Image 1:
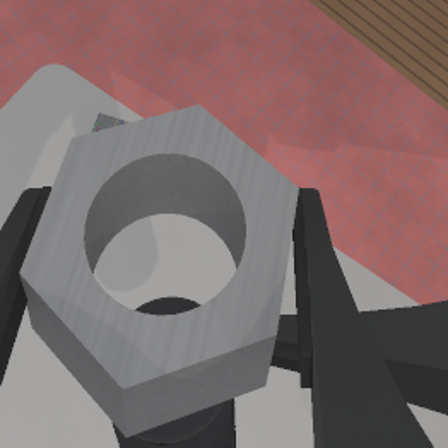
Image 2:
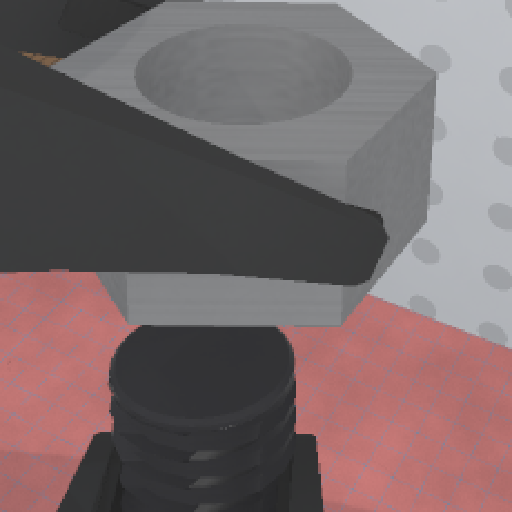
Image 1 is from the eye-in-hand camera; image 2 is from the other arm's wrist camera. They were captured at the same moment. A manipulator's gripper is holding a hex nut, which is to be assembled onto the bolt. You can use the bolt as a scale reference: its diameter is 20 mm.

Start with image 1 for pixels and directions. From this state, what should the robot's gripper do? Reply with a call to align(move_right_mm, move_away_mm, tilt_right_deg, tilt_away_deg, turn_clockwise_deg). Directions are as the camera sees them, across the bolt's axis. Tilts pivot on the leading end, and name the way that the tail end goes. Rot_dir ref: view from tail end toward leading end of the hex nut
align(-1.3, -4.3, -4, 1, 0)

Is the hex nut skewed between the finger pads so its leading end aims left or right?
Left
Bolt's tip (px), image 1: (167, 363)
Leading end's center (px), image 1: (165, 286)
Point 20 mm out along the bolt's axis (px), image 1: (158, 307)
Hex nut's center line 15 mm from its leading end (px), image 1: (165, 235)
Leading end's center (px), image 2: (244, 221)
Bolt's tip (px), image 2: (202, 357)
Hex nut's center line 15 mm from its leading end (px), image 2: (244, 88)
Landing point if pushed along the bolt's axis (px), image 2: (245, 353)
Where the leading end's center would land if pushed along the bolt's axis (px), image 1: (171, 330)

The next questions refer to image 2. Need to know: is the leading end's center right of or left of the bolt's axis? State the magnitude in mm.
Right, 4 mm

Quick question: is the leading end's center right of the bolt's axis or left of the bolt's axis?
Right
